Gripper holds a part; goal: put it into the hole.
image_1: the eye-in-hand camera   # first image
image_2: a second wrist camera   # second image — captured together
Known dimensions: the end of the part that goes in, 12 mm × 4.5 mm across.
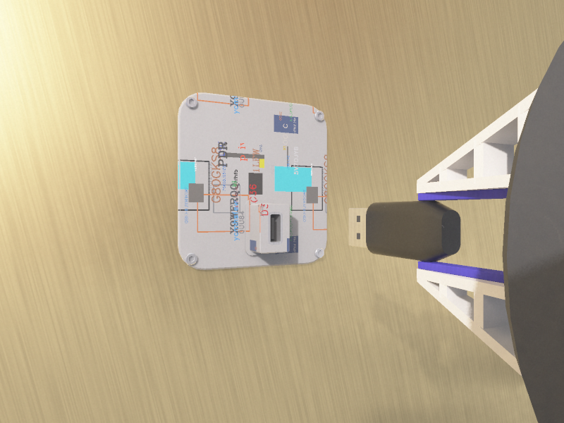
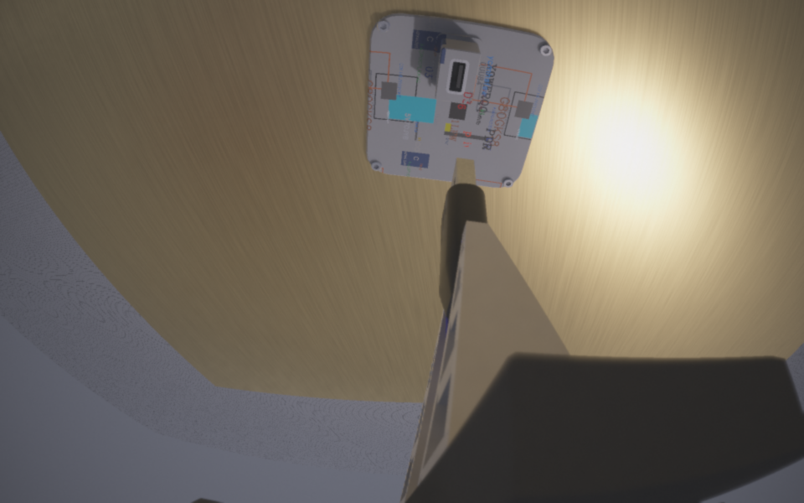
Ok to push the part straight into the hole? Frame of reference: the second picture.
Not yet. Move the part 1 mm right and 3 mm to the near side. Then guide it straight in.

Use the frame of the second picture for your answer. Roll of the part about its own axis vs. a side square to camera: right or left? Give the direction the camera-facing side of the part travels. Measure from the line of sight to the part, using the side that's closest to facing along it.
Right
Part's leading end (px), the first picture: x=354, y=226
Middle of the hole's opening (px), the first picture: x=275, y=228
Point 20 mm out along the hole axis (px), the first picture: x=295, y=230
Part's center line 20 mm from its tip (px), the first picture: x=395, y=229
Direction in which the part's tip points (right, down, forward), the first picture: [-0.42, 0.00, 0.91]
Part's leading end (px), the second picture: x=461, y=177
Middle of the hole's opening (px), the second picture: x=457, y=77
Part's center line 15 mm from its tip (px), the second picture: x=462, y=216
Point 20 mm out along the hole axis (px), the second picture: x=458, y=98
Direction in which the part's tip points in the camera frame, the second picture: [0.09, -0.73, 0.68]
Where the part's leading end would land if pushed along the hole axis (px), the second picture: x=456, y=83
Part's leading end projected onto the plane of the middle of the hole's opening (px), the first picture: x=275, y=222
